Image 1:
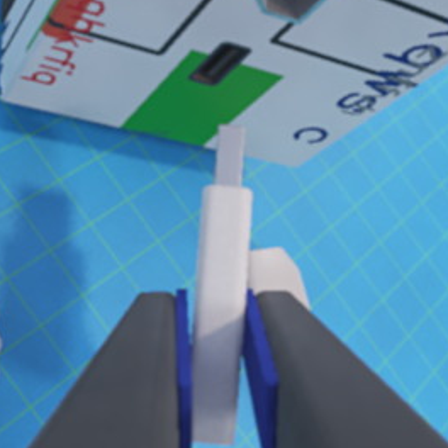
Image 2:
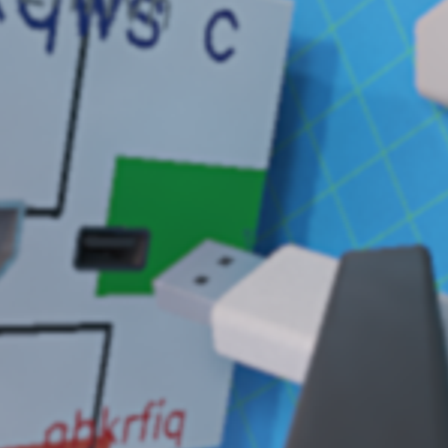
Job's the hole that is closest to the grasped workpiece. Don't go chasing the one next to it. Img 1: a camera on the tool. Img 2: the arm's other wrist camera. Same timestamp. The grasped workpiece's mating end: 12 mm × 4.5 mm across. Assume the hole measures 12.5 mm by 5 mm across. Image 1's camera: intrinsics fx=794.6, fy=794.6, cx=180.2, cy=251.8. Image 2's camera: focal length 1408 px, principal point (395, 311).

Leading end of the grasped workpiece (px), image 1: (230, 138)
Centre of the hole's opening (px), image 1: (219, 64)
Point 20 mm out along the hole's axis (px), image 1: (224, 160)
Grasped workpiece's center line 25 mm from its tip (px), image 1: (220, 273)
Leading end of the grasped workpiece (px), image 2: (182, 273)
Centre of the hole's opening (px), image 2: (112, 248)
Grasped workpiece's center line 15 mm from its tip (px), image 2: (271, 303)
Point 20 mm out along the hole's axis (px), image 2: (210, 280)
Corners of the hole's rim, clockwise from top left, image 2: (81, 231), (147, 233), (141, 266), (76, 265)
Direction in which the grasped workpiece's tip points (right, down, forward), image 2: [-0.85, -0.28, 0.44]
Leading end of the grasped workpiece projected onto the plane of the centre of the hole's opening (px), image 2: (101, 247)
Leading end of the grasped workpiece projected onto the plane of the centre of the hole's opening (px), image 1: (225, 59)
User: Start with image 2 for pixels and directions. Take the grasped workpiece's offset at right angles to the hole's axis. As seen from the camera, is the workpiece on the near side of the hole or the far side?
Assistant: near
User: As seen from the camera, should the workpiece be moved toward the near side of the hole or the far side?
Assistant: far
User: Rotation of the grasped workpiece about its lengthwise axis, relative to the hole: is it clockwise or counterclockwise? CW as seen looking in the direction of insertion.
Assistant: Counterclockwise
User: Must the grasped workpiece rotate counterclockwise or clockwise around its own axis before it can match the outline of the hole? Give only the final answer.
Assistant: Clockwise
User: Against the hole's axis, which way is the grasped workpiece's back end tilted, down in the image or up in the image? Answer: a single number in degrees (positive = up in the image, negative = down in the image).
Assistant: -1
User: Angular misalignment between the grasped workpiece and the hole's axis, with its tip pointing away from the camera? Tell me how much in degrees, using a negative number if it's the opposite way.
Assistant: -9
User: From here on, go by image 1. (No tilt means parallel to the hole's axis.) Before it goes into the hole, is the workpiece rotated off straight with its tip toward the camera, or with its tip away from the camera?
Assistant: It's rotated with its tip toward the camera.
